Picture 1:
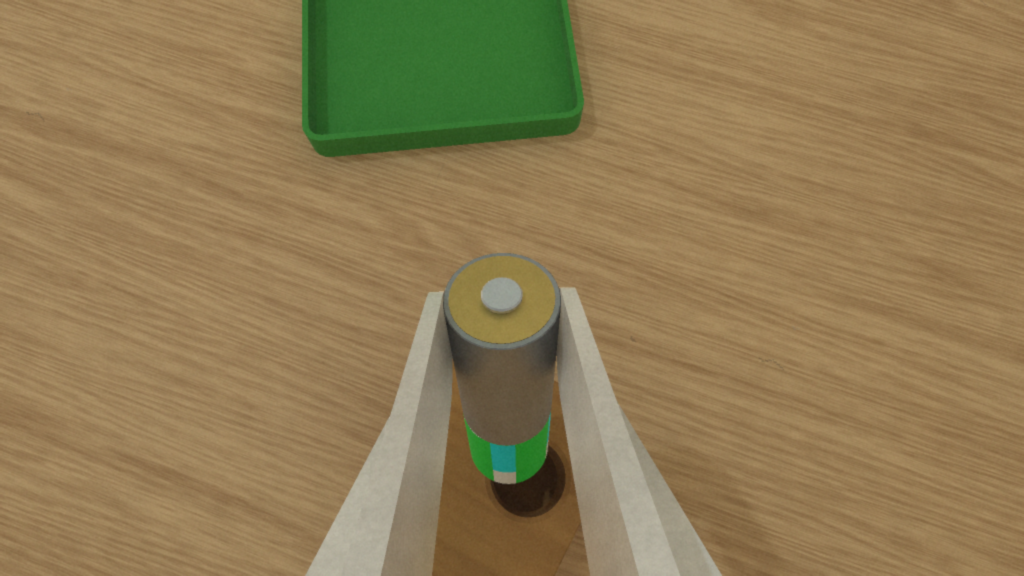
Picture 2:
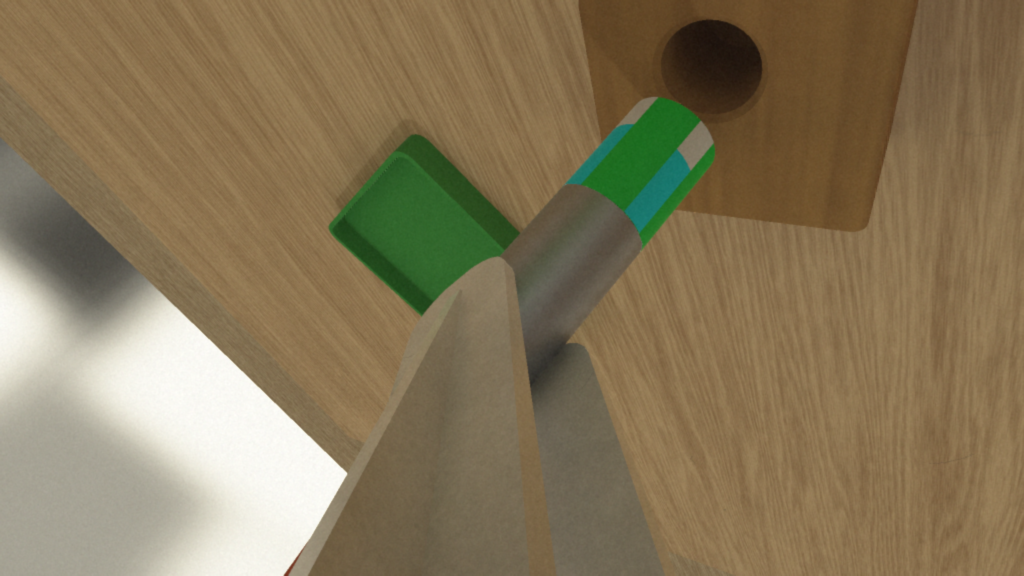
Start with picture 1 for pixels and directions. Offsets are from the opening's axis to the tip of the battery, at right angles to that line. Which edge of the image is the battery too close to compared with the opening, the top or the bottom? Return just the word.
top

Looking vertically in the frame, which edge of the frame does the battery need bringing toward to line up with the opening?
The bottom edge

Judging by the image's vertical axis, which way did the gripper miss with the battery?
Up

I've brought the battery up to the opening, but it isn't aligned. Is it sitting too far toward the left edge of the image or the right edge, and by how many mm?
The left edge, 5.4 mm

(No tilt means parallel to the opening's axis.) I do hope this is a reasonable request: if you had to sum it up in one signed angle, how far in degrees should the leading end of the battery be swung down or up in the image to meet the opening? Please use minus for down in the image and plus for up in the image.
+18°

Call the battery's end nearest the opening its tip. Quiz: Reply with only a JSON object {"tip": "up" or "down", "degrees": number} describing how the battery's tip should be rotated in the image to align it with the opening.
{"tip": "up", "degrees": 18}

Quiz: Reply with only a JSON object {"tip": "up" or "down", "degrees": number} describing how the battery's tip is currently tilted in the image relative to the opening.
{"tip": "down", "degrees": 18}
